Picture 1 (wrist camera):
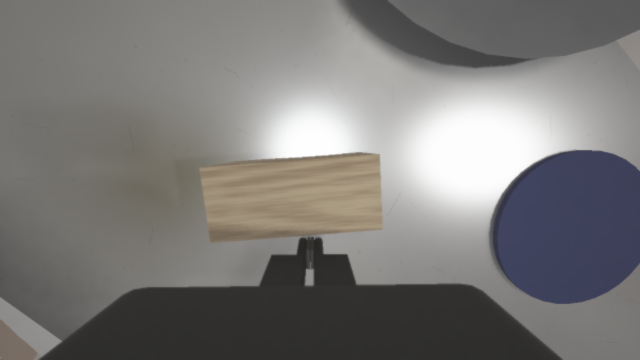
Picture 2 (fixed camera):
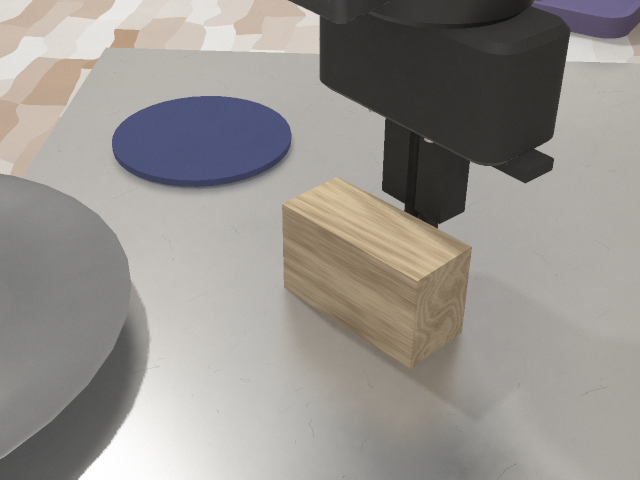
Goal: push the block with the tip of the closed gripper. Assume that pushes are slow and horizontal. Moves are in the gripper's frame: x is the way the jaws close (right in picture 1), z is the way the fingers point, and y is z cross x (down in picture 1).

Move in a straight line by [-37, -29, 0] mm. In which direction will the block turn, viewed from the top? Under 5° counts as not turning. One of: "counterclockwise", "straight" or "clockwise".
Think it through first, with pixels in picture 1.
The push goes from [310, 245] to [246, 198].
In picture 1, it goes mostly left.
The center of mass is at [297, 190]. Projected to the push's height, it's at [298, 186].
The push's line passes below the center of mass.
Pushing left, below the center of mass, turns it clockwise.
Answer: clockwise

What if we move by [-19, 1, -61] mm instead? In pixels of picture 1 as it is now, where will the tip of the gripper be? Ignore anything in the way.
[252, 321]
